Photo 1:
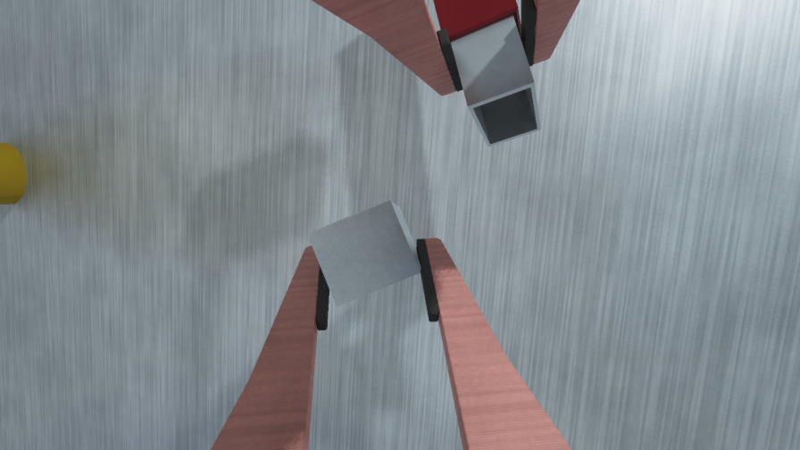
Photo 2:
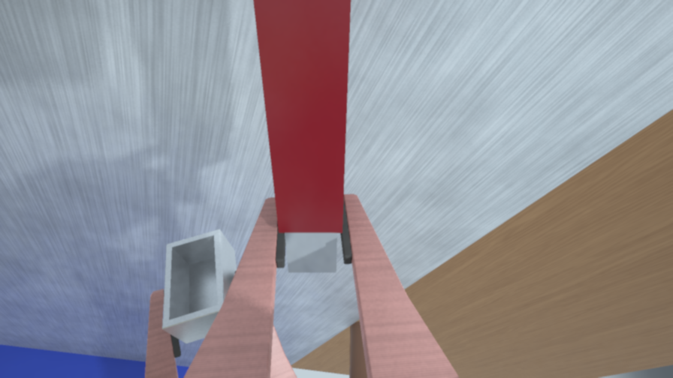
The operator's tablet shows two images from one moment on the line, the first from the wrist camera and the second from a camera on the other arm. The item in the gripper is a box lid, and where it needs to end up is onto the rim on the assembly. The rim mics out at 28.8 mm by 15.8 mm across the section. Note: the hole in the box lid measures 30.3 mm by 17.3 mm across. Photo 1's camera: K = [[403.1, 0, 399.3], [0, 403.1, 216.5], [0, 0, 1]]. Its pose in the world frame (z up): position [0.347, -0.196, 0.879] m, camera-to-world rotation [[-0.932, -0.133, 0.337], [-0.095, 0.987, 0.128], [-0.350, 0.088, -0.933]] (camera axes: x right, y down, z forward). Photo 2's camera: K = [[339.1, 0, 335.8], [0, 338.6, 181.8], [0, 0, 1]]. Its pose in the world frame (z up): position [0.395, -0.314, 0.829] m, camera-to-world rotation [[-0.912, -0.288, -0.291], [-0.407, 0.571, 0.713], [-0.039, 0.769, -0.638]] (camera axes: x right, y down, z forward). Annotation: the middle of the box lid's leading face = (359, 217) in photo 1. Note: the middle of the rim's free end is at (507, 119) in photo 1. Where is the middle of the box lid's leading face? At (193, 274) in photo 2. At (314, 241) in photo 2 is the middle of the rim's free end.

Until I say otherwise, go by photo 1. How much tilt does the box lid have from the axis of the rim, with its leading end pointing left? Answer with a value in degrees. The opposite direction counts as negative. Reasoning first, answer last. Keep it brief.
Leading end at (359, 217)
10 mm back along its center line: (373, 250)
If it were straight, that would be at (365, 251)
The difference has a component of 6.2 px right
At about 3.47 px/mm, that's 6.2 / 3.47 = 1.8 mm
Its back end leans asin(1.8 / 10) = 10° that way, so its leading end points left
Answer: +10
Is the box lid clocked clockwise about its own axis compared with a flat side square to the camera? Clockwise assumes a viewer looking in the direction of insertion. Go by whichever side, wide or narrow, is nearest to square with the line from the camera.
No
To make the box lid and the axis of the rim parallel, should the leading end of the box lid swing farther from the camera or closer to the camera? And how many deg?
Farther, 14°
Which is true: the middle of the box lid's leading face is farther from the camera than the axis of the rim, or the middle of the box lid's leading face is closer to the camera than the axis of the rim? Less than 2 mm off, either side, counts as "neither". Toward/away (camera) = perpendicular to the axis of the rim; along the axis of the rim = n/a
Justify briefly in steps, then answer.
Photo 1: leading end at (359, 217), rim at (507, 119)
Photo 2: leading end at (193, 274), rim at (314, 241)
Let g be the gap along the axis, d the offset away from photo 1's camera, and s the offset to the right in photo 1
s ≈ -45.8 mm
In photo 1 it looks 12.9 mm out along the axis: 0.91 g + 0.41 d + 0.09 s = 12.9
In photo 2 it looks 10.5 mm out along the axis: 0.71 g - 0.69 d - 0.12 s = 10.5
Solving: g = 15.0 mm, d = 8.2 mm
Answer: Farther
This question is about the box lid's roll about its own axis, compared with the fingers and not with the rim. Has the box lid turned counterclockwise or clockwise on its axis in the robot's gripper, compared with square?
Counterclockwise
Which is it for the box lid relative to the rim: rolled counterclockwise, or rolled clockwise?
Clockwise
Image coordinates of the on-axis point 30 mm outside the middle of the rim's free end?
(538, 226)
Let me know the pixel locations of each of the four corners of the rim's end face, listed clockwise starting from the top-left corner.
(467, 106), (534, 82), (541, 129), (488, 147)
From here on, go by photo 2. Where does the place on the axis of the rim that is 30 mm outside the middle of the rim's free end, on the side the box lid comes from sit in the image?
(315, 293)
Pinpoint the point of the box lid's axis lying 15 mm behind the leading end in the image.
(208, 289)
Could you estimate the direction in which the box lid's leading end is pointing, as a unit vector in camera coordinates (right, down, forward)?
[-0.10, -0.63, -0.77]
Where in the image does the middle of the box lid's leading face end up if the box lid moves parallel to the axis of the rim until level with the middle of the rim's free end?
(183, 245)
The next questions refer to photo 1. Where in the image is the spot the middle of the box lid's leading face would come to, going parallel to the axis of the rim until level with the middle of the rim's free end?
(351, 169)
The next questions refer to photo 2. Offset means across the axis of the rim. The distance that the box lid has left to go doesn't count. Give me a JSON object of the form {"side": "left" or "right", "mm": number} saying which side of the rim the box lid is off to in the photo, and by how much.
{"side": "left", "mm": 44.9}
